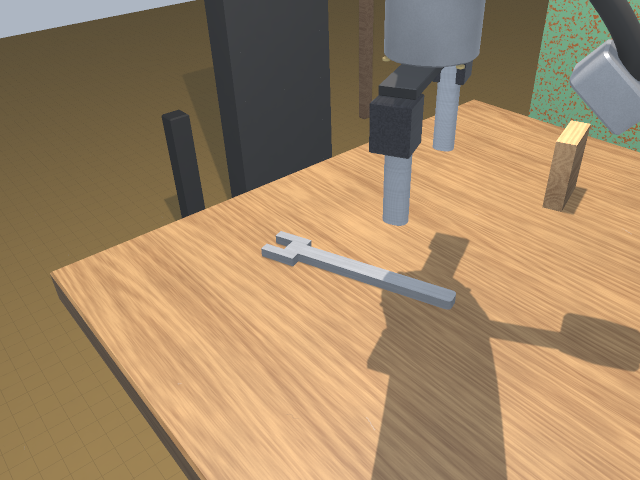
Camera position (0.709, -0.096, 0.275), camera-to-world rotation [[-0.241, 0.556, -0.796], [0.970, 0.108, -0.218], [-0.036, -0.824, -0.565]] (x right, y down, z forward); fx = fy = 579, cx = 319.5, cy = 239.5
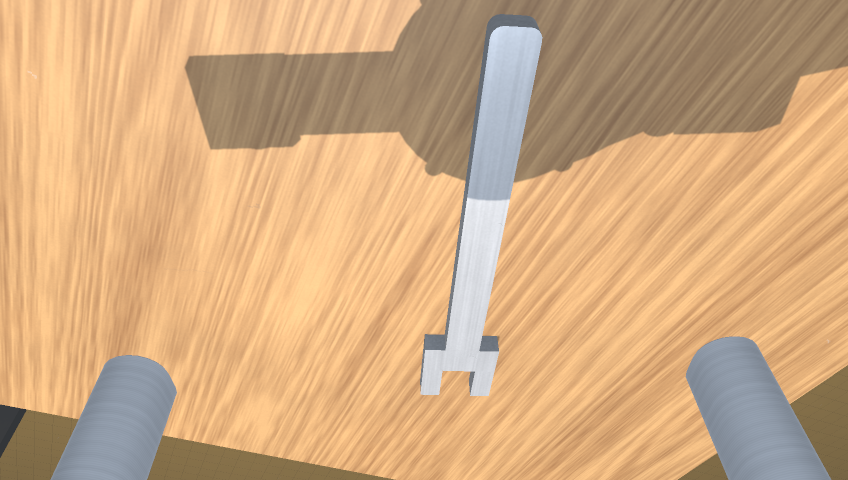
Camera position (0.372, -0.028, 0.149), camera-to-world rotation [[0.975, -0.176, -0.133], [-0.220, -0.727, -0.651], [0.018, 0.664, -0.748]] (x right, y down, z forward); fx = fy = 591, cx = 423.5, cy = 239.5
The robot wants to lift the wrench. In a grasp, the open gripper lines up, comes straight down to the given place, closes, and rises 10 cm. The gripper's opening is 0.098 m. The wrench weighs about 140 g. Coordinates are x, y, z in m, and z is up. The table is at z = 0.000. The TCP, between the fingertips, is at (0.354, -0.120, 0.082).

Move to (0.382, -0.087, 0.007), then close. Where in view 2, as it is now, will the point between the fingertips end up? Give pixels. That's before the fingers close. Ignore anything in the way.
(506, 19)

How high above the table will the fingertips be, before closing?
0.007 m

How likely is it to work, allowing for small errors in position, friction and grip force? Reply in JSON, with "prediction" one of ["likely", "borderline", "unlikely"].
{"prediction": "unlikely"}

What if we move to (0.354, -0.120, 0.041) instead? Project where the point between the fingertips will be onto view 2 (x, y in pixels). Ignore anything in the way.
(426, 231)

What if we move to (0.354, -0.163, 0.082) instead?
(469, 476)

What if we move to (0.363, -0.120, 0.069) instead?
(474, 314)

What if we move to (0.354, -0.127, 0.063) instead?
(435, 322)
